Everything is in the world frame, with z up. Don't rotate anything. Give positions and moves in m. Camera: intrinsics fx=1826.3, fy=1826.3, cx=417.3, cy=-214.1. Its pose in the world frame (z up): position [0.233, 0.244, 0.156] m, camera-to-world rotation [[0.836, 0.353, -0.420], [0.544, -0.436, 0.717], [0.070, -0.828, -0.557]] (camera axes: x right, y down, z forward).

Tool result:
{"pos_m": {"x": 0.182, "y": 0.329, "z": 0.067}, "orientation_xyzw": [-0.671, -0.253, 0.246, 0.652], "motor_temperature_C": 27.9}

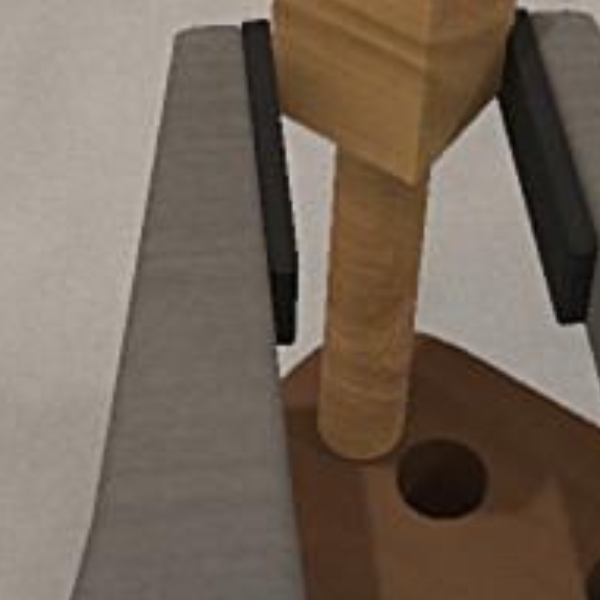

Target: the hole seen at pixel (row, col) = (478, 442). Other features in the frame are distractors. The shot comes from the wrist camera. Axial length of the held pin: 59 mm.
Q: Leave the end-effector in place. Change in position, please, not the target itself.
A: {"x": 0.000, "y": 0.000, "z": 0.000}
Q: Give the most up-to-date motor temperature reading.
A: 27.9 C
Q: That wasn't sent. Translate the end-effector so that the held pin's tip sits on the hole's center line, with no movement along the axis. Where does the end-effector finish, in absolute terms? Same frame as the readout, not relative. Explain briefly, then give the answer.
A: Now at {"x": 0.182, "y": 0.329, "z": 0.067}
Move by {"x": 0.008, "y": 0.000, "z": 0.000}
x: 0.182 + 0.008 = 0.190
y: 0.329 + 0.000 = 0.329
z: 0.067 + 0.000 = 0.067
Answer: {"x": 0.190, "y": 0.329, "z": 0.067}
